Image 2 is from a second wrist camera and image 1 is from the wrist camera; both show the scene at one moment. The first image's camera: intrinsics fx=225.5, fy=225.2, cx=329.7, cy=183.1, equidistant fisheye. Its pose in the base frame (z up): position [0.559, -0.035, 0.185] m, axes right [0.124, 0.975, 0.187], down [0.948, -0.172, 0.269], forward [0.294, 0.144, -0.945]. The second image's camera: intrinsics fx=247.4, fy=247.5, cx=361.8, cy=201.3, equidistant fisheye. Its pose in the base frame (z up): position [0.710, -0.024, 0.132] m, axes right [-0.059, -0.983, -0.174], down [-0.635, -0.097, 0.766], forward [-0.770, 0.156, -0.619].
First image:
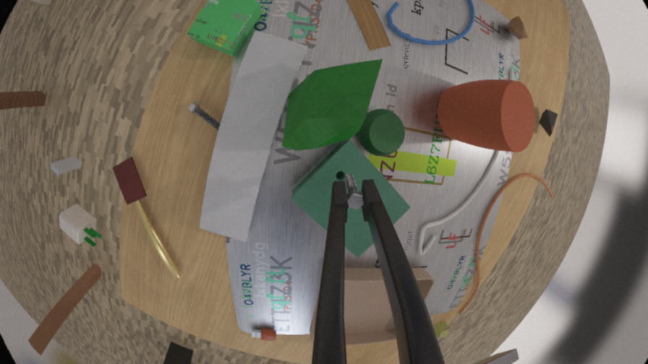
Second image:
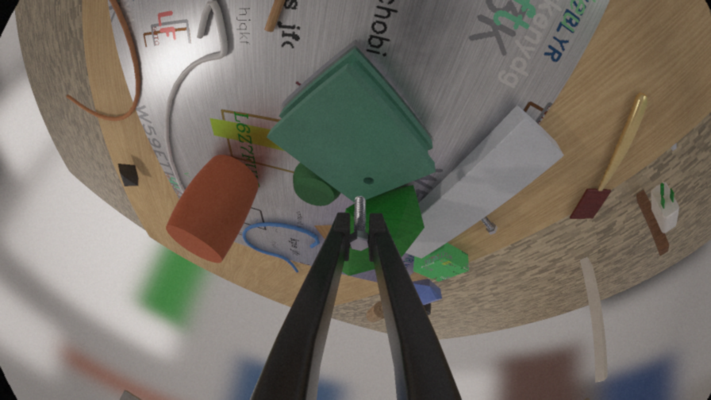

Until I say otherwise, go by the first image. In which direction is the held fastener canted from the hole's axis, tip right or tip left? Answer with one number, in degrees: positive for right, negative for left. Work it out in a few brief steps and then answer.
Tip at (349, 177)
30 mm back along its center line: (354, 199)
If it were straight, that would be at (360, 186)
The difference has a component of 4.6 px left
At about 1.76 px/mm, that's 4.6 / 1.76 = 2.6 mm
Its tail end leans asin(2.6 / 30) = 5° that way, so its tip points right
Final answer: 5

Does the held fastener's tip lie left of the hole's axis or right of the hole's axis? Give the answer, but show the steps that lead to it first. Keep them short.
Tip at (349, 177), hole at (340, 175)
Gap along the axis ≈ 13.5 mm
Pushed straight in, it lands at (345, 173)
Its miss has a component of 4.8 px right
Scale that way ≈ 1.34 px/mm
Offset = 4.8 / 1.34 = 3.6 mm
Final answer: Right

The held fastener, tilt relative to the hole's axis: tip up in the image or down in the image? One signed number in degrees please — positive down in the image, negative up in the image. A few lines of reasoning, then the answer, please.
Tip at (349, 177)
30 mm back along its center line: (354, 199)
If it were straight, that would be at (360, 186)
The difference has a component of 12.9 px down in the image
At about 1.75 px/mm, that's 12.9 / 1.75 = 7.4 mm
Its tail end leans asin(7.4 / 30) = 14° that way, so its tip points up in the image
Final answer: -14
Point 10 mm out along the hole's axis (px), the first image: (343, 178)
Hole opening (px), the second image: (368, 180)
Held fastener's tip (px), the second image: (360, 199)
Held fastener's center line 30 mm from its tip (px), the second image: (359, 239)
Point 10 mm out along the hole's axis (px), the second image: (367, 194)
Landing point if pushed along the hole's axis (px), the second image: (362, 181)

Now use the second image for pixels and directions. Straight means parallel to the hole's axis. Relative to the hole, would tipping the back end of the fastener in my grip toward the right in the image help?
No

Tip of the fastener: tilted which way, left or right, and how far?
5° to the left
